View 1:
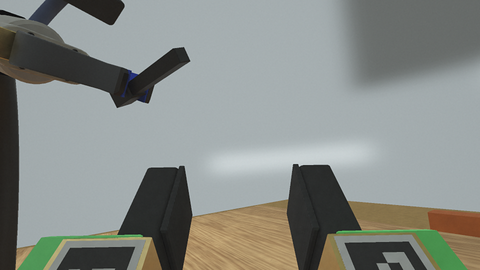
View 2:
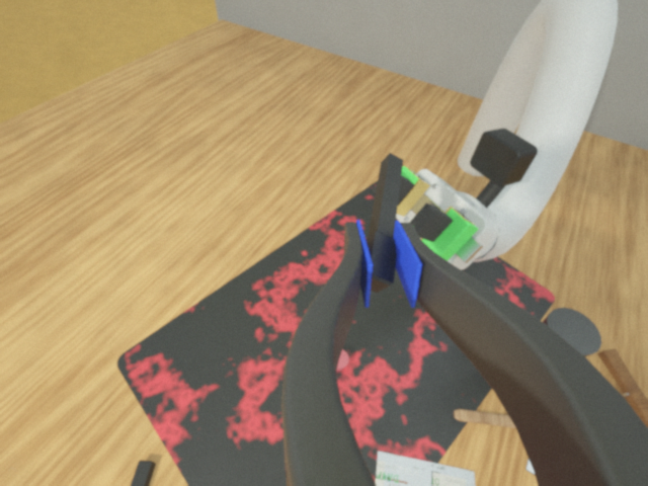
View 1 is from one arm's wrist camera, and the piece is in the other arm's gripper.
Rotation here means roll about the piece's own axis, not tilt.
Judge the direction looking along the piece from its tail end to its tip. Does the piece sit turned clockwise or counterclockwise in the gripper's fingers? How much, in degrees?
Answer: Clockwise, 24 degrees
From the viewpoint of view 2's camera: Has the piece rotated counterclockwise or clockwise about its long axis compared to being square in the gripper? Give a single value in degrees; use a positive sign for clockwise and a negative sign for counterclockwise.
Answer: +24
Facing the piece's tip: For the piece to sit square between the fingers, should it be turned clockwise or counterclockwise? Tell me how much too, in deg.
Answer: Clockwise, 24 degrees
